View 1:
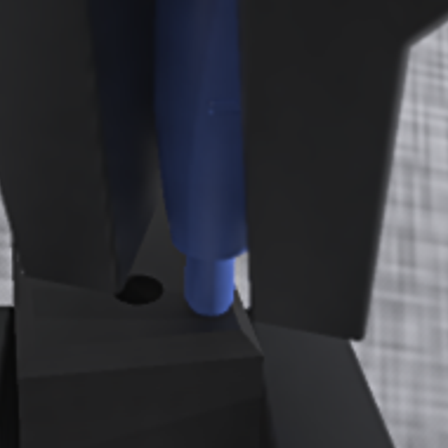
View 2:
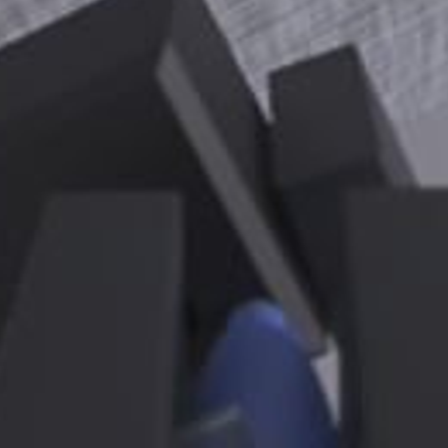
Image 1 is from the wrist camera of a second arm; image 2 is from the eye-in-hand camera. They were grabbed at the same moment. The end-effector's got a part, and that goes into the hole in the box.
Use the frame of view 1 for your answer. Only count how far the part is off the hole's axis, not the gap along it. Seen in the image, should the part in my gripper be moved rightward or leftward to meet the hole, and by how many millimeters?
Leftward, 5.7 mm

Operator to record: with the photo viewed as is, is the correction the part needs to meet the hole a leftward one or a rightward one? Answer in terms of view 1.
Leftward

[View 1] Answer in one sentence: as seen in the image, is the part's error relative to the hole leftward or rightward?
Its error is rightward.

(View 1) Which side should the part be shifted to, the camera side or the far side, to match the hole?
The far side, 1.9 mm.

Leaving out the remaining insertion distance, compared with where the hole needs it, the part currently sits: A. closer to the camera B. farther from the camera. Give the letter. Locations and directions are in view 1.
A
